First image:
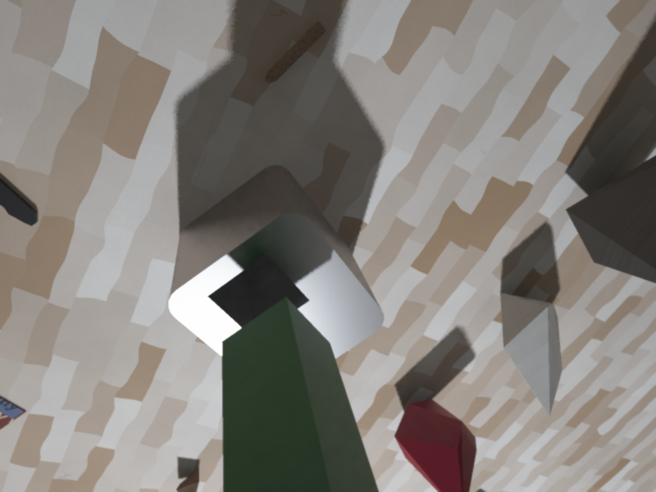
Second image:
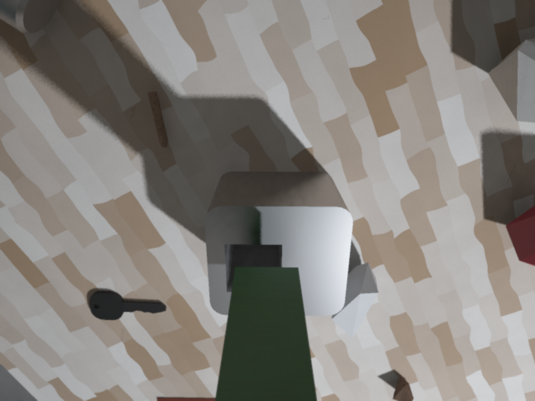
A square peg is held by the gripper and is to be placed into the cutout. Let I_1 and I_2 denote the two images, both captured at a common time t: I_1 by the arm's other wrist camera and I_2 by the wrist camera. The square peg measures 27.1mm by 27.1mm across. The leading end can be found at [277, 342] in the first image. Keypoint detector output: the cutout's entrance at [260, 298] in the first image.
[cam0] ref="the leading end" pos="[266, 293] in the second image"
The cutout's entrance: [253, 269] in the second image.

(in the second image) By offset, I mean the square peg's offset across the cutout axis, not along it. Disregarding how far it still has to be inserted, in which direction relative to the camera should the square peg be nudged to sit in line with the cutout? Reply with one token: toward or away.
away
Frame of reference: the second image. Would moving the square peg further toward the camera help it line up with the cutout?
No
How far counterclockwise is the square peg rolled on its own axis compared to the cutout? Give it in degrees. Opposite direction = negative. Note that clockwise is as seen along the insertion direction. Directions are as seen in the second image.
0
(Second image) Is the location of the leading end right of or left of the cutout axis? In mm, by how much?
right, 6.4 mm
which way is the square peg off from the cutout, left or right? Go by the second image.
right
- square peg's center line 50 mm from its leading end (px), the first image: [300, 471]
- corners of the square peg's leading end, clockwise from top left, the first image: [221, 341], [286, 296], [330, 342], [270, 383]
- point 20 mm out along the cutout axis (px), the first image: [264, 331]
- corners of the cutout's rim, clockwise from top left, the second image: [224, 244], [282, 244], [281, 292], [226, 292]
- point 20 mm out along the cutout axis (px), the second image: [252, 293]
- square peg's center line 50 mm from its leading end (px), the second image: [266, 389]
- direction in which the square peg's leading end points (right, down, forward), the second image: [0.00, -0.38, 0.93]
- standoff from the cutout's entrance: 20.5 mm
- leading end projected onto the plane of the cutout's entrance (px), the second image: [266, 267]
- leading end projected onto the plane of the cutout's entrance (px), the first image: [271, 307]
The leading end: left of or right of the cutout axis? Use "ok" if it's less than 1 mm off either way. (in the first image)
right
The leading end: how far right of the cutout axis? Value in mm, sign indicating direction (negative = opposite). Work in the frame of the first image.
3.8
